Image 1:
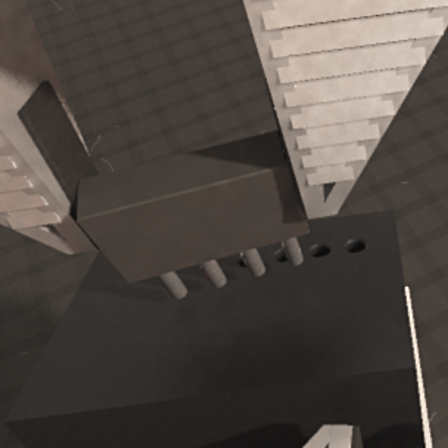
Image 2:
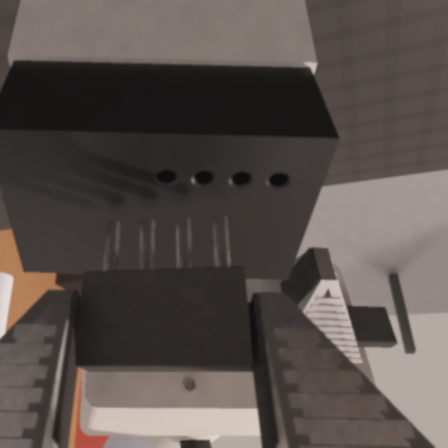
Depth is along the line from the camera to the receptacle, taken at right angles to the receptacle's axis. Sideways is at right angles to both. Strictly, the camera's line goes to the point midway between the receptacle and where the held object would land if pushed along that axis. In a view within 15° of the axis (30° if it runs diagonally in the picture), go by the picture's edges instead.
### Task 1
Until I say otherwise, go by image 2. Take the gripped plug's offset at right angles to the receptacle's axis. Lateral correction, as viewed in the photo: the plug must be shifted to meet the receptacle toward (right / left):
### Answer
Right

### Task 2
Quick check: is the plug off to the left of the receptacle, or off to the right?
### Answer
It's off to the left.

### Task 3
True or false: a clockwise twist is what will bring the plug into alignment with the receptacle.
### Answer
True

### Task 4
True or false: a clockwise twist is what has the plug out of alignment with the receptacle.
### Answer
False

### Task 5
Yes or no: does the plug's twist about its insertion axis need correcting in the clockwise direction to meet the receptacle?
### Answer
Yes

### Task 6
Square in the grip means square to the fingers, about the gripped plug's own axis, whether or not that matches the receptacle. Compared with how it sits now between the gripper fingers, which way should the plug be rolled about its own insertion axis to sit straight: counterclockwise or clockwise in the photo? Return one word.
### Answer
clockwise

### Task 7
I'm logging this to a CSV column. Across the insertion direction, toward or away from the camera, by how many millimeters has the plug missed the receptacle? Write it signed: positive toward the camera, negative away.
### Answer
-8

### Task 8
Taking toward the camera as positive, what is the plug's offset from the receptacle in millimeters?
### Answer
-8 mm

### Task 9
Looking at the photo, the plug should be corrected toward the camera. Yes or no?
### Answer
Yes

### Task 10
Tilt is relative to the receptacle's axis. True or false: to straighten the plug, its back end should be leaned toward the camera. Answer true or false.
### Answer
true

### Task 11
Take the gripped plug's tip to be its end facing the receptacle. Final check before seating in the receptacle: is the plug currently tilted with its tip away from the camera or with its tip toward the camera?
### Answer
It is tilted with its tip 17° toward the camera.
